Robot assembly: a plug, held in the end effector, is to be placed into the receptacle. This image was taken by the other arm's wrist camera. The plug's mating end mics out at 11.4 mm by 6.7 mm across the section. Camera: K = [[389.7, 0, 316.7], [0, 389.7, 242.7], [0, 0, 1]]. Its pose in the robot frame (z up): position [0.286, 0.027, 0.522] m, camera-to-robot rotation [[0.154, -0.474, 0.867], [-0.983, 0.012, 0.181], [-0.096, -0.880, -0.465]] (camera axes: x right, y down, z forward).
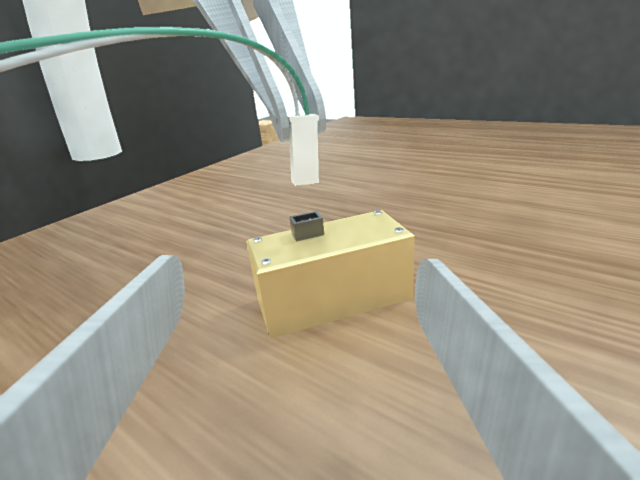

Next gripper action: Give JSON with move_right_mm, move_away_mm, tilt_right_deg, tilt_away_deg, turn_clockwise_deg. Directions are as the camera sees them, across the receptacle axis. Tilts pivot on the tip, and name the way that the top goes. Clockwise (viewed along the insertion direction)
{"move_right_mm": -1.5, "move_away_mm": 5.5, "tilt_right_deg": -4, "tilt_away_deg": -3, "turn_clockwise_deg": 0}

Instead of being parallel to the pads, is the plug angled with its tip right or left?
left

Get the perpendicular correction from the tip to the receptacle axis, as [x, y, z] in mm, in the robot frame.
[5.0, 2.7, 0.0]

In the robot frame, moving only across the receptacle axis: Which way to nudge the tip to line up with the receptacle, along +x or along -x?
+x

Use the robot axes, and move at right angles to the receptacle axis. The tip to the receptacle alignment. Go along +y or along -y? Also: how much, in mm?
+y, 2.7 mm

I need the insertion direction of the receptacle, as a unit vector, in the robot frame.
[0.00, 0.00, -1.00]

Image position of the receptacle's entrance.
(305, 217)

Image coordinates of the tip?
(305, 182)

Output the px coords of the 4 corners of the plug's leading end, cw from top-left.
(291, 182), (314, 179), (318, 183), (294, 186)

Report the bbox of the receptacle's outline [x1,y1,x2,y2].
[292, 212, 319, 222]

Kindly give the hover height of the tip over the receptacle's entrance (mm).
19.7 mm

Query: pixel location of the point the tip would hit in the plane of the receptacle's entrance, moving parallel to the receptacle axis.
(309, 221)

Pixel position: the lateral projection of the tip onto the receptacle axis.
(301, 179)
